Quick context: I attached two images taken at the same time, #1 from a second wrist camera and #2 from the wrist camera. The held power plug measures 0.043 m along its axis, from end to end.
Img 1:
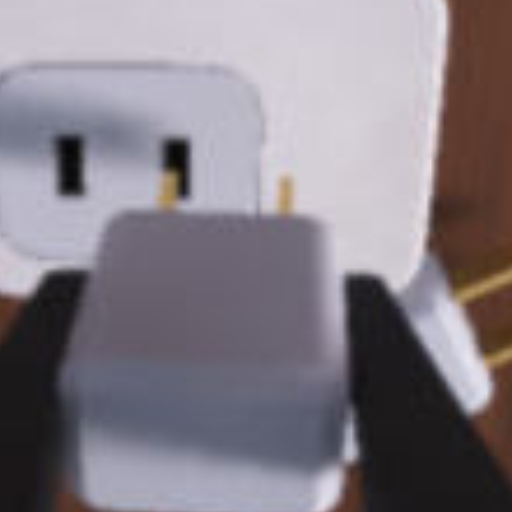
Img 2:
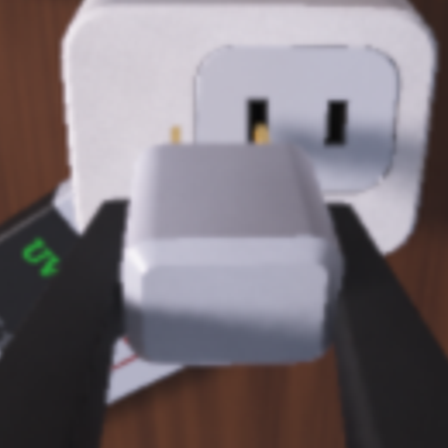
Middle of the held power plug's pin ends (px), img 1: (227, 198)
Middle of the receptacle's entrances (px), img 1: (122, 167)
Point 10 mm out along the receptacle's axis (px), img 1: (113, 206)
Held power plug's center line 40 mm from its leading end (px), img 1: (203, 435)
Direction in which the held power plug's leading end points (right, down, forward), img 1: [0.08, -0.51, 0.86]
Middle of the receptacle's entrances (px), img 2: (297, 122)
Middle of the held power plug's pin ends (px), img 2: (218, 144)
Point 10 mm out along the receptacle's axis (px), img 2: (303, 150)
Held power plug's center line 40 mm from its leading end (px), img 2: (232, 299)
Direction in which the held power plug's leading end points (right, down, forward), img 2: [-0.02, -0.45, 0.90]
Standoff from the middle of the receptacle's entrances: 7.8 mm
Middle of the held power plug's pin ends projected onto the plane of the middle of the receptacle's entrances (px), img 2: (218, 123)
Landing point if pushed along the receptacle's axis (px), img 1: (228, 168)

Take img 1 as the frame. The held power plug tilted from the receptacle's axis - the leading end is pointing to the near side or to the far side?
Near side

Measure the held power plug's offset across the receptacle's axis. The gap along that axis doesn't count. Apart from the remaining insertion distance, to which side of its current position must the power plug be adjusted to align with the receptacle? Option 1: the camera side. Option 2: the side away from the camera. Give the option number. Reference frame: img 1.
2

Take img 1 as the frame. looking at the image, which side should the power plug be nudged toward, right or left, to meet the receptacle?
left

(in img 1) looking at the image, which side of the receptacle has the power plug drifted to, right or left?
right

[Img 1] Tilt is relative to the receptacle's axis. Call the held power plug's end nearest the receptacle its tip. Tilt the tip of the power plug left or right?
Left

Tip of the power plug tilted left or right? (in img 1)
Right

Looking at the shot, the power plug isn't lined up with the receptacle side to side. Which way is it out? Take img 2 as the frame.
Left

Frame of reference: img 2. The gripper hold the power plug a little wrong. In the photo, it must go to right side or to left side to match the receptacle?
Right side
